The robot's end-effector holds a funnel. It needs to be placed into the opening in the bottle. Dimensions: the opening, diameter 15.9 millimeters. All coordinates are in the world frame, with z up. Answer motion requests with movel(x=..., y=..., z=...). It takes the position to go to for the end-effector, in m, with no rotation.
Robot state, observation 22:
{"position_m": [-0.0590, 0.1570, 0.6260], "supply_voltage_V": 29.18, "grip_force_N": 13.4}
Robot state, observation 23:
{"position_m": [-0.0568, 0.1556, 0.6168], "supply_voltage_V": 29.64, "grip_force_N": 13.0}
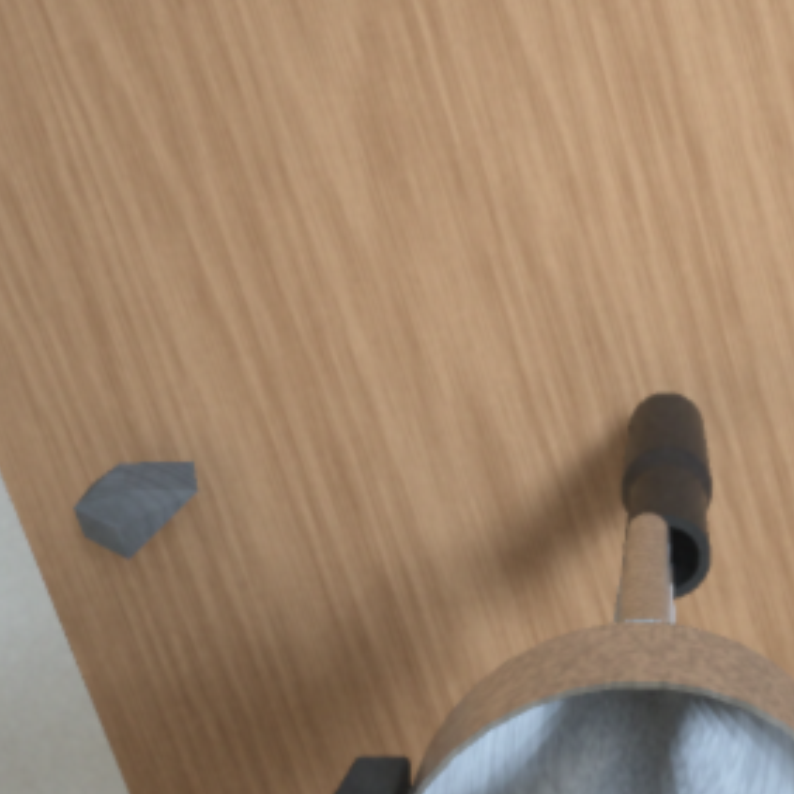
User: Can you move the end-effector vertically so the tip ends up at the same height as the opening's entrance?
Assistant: movel(x=-0.0568, y=0.1556, z=0.6078)
